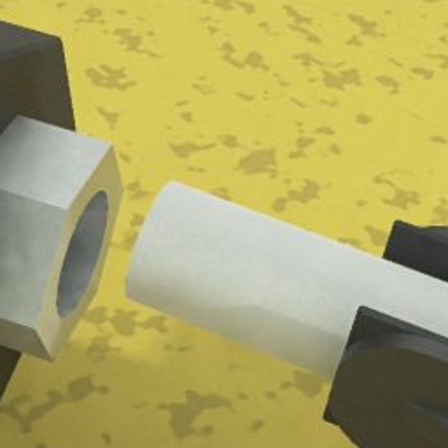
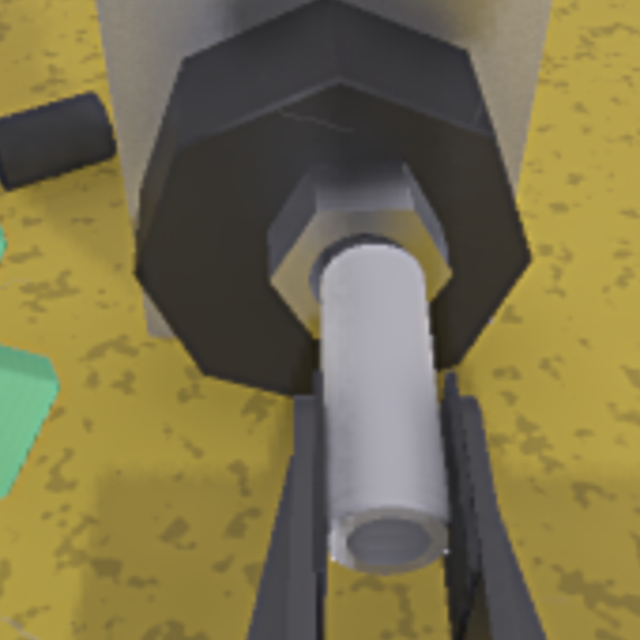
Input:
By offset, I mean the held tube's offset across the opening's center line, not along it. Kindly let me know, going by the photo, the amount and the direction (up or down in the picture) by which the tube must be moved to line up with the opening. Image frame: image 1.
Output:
Down, 4.2 mm

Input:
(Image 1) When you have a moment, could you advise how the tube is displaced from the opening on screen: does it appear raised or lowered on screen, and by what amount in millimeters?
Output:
Raised, 4.2 mm

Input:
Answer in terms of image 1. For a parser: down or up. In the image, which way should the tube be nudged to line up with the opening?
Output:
down

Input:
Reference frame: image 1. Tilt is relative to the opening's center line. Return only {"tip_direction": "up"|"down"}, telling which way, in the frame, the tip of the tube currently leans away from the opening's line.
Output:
{"tip_direction": "up"}

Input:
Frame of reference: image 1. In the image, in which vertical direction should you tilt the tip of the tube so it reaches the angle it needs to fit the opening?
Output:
Down

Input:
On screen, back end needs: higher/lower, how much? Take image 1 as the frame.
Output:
Higher, 4°

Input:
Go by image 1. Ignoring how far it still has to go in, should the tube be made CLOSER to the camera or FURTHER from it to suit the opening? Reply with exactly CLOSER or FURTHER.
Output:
FURTHER

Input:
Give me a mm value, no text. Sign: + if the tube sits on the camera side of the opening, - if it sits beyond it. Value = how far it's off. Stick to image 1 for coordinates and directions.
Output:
3.1

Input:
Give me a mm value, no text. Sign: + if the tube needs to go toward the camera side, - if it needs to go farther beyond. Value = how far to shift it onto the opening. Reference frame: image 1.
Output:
-3.1
